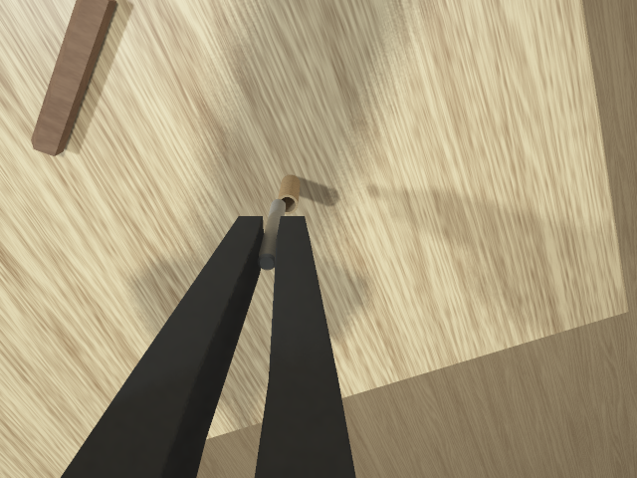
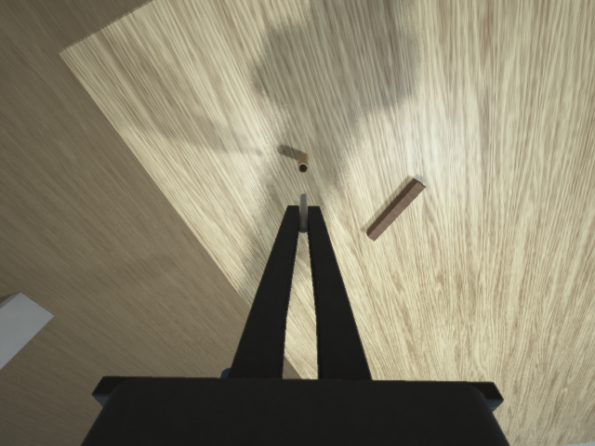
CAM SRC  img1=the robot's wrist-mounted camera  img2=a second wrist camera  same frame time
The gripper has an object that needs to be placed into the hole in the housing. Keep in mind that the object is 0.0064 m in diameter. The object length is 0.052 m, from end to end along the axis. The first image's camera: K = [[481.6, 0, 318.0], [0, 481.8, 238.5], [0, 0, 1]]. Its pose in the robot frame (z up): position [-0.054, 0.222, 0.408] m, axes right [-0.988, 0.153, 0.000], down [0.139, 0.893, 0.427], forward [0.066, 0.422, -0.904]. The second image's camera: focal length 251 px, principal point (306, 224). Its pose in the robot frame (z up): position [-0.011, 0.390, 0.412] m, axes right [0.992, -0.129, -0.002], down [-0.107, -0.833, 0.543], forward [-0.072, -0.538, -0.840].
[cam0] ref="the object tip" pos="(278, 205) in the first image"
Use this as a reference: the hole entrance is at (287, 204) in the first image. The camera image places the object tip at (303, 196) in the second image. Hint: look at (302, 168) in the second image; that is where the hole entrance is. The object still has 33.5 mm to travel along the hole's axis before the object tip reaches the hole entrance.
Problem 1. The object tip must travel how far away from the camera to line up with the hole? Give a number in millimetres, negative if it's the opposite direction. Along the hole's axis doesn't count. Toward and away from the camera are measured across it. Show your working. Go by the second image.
The second image: tip at (303, 196), hole at (302, 168)
The first image: tip at (278, 205), hole at (287, 204)
Let g be the gap along the axis, d the offset away from the second image's camera, and s the offset to the right in the second image
s ≈ 1.6 mm
In the second image it looks 23.5 mm out along the axis: 0.35 g + 0.94 d - 0.01 s = 23.5
In the first image it looks 0.9 mm out along the axis: 0.37 g - 0.92 d + 0.16 s = 0.9
Solving: g = 33.2 mm, d = 12.7 mm
So: -12.7
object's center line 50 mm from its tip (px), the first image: (267, 259)
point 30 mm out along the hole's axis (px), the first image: (283, 229)
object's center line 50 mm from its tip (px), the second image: (303, 228)
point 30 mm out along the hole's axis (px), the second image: (302, 181)
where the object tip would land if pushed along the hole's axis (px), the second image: (304, 181)
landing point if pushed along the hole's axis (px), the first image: (283, 180)
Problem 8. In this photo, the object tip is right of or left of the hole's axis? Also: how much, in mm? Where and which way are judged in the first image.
left, 4.0 mm
